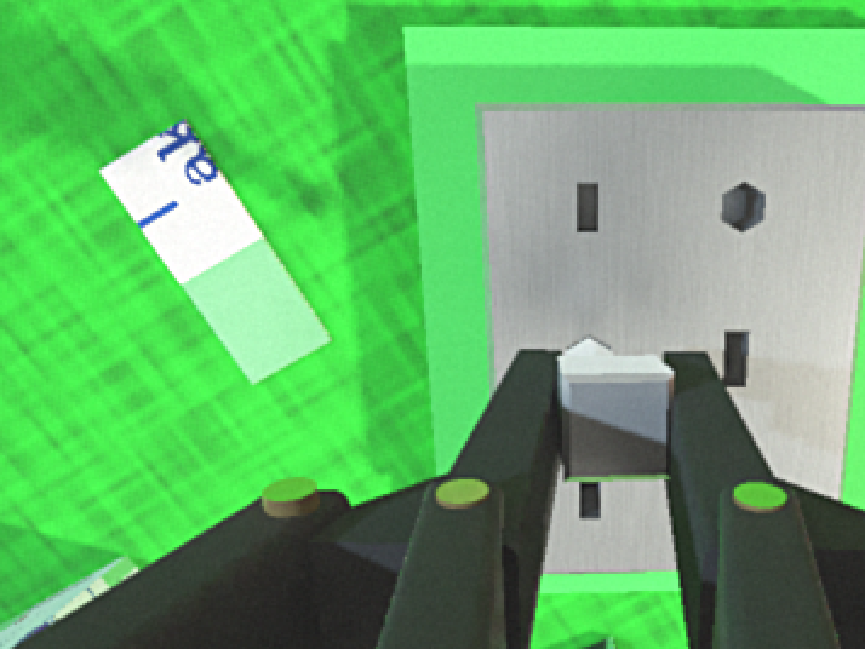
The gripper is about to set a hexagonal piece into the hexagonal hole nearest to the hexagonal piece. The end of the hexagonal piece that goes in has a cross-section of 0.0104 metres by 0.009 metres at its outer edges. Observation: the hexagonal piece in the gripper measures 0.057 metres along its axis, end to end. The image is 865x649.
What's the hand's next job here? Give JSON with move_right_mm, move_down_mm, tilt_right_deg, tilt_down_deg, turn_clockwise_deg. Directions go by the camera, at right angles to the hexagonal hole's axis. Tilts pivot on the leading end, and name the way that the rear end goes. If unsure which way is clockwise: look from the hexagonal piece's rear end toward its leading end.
{"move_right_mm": 0.4, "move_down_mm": 5.8, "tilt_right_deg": -3, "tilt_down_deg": 5, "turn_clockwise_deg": -1}
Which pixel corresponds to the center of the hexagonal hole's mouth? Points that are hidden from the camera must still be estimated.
(588, 360)
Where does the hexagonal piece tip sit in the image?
(588, 362)
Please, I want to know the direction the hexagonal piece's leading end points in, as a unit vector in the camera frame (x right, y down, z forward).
[-0.09, -0.21, 0.97]
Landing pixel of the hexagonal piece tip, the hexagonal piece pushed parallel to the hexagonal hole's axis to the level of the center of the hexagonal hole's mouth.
(586, 337)
